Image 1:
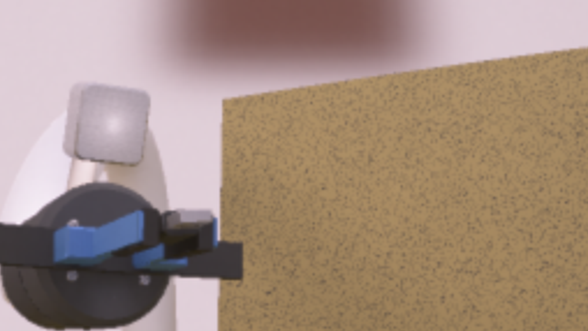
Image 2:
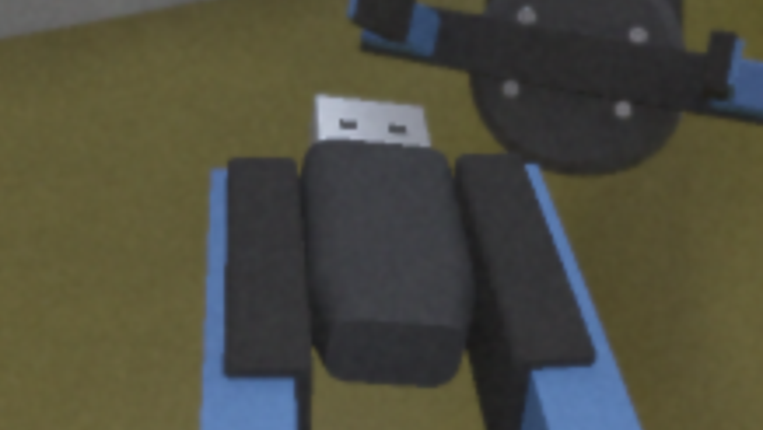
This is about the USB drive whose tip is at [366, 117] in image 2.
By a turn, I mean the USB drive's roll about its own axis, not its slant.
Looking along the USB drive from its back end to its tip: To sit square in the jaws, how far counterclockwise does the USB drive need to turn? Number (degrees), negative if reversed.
+7
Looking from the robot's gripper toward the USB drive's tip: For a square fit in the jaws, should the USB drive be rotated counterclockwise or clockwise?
Counterclockwise
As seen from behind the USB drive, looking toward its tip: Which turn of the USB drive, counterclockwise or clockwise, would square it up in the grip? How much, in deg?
7° counterclockwise
